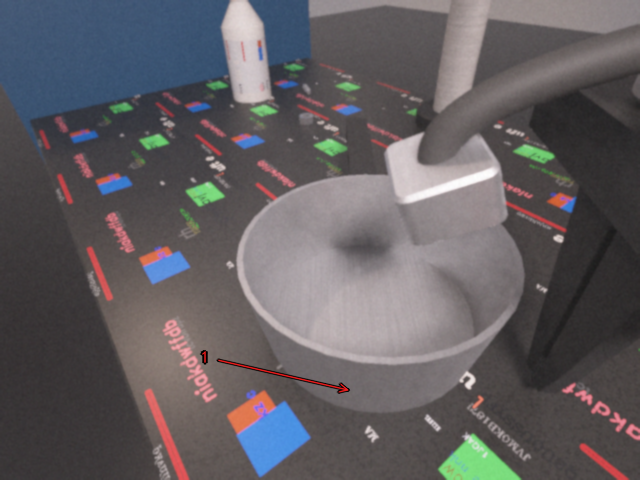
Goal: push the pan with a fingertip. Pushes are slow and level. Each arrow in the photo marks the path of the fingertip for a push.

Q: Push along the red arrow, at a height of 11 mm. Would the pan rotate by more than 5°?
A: Yes
